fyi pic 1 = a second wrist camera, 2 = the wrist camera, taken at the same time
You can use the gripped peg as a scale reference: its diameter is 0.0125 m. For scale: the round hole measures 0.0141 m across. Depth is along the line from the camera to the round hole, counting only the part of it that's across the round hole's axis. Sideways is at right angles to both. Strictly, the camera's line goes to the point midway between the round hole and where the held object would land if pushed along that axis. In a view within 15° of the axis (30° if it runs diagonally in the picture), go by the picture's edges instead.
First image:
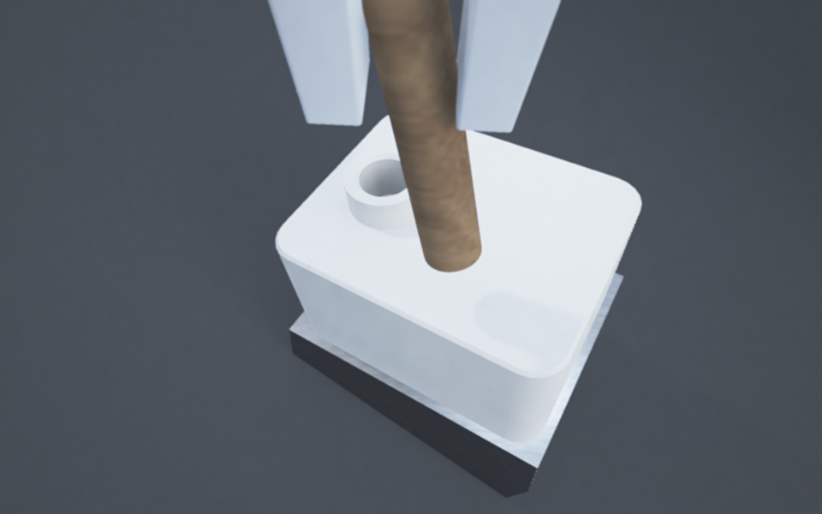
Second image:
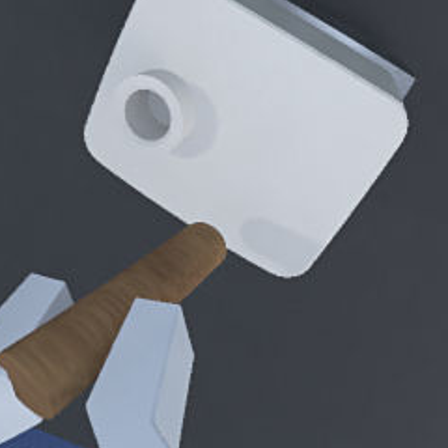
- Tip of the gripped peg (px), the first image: [452, 250]
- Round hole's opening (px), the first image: [384, 174]
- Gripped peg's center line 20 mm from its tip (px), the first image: [438, 175]
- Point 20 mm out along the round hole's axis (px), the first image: [374, 111]
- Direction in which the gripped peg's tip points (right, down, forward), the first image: [0.19, 0.70, 0.69]
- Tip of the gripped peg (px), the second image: [204, 244]
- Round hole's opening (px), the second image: [144, 116]
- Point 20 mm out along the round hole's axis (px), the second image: [102, 140]
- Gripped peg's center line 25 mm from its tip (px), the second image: [150, 288]
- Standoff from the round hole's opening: 7.2 mm
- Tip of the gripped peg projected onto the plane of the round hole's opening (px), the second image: [213, 230]
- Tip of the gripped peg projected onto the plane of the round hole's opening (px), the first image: [452, 270]
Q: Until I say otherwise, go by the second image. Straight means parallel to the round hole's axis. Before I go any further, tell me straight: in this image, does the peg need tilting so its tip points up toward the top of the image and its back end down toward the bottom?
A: Yes
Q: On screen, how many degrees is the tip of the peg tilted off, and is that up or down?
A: 11°, down
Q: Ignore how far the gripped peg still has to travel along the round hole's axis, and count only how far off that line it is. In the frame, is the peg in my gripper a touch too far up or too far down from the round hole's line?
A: down
